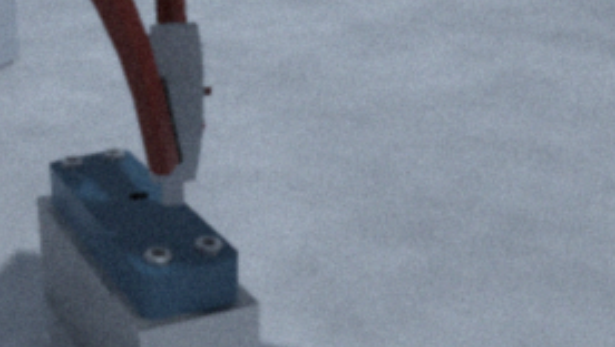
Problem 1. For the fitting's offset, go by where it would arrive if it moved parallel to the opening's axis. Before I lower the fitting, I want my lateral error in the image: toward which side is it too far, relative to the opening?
The right.
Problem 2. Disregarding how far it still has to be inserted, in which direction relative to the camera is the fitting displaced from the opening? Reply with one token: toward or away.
toward
